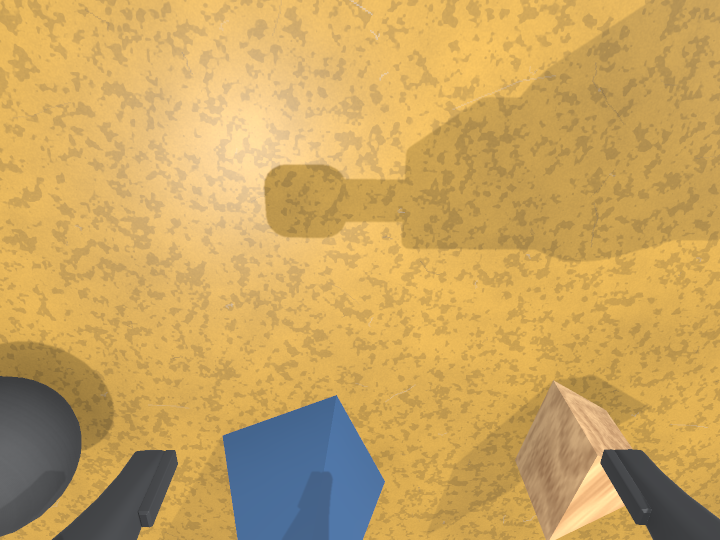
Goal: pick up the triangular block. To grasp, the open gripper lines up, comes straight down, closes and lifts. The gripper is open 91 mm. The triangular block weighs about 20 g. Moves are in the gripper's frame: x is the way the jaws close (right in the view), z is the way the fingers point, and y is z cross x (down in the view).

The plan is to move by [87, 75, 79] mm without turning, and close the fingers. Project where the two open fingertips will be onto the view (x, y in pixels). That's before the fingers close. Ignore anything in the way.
[468, 447] and [680, 447]

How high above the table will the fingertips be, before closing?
21 mm

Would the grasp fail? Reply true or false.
false
